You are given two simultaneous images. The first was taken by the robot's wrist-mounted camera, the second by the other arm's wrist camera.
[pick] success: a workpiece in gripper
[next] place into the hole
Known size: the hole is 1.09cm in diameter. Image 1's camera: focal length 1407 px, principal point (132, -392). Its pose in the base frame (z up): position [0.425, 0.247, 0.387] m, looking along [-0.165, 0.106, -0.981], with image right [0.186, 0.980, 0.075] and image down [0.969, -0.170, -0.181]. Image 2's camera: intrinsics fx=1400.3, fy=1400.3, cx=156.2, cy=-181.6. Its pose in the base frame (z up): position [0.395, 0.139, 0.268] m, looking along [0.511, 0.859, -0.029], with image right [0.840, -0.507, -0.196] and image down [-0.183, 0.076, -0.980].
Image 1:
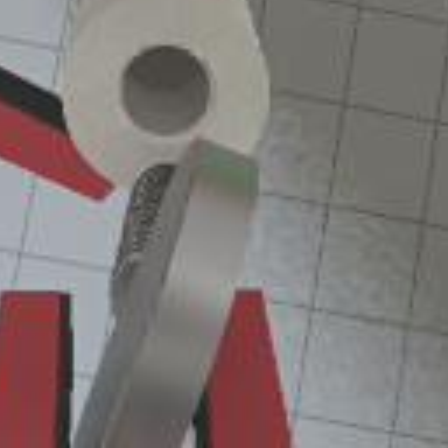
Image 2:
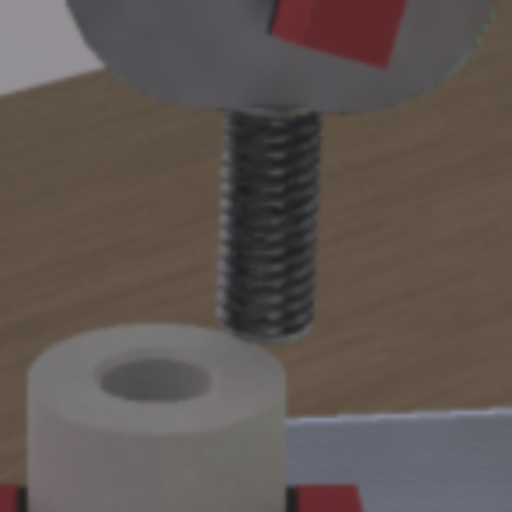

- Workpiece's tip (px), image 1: (171, 202)
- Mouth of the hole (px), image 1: (165, 93)
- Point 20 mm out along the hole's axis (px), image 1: (171, 158)
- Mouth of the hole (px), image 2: (156, 374)
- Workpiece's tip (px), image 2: (264, 322)
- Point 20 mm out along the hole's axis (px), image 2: (156, 168)
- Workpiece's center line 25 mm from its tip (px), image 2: (274, 79)
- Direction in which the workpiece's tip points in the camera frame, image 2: [-0.03, 0.99, 0.12]
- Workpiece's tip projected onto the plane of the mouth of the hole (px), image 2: (264, 354)
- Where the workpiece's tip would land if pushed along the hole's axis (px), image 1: (170, 191)
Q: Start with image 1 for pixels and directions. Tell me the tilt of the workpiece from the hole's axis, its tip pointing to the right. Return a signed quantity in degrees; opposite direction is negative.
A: 5
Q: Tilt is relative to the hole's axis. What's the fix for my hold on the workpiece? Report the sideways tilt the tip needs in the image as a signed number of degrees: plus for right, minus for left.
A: -5°
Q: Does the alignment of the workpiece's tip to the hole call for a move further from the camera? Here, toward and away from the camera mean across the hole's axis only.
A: No
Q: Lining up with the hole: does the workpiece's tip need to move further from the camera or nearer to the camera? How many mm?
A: Nearer, 11.7 mm
